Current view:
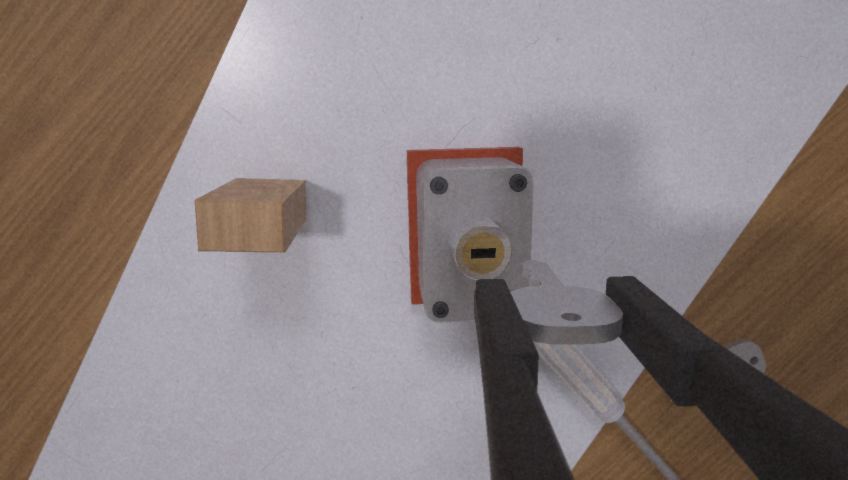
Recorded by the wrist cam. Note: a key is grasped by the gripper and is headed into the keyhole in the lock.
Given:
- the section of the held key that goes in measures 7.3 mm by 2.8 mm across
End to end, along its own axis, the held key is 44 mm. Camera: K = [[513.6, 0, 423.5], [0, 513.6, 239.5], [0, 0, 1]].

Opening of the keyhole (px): [483, 253]
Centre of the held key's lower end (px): [530, 265]
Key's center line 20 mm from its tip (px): [547, 290]
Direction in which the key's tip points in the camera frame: [0.00, -0.26, 0.97]
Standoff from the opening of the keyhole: 19 mm
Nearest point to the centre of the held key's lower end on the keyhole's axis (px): [496, 272]
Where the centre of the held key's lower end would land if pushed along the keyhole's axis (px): [513, 246]
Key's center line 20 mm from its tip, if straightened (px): [554, 290]

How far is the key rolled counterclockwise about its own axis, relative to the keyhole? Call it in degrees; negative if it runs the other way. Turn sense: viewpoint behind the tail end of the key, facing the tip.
0.0

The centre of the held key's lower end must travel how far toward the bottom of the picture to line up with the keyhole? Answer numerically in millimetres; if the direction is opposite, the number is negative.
2

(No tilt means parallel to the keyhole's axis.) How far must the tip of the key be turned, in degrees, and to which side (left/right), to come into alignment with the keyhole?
4.5 degrees, left

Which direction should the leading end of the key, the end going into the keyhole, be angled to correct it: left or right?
left
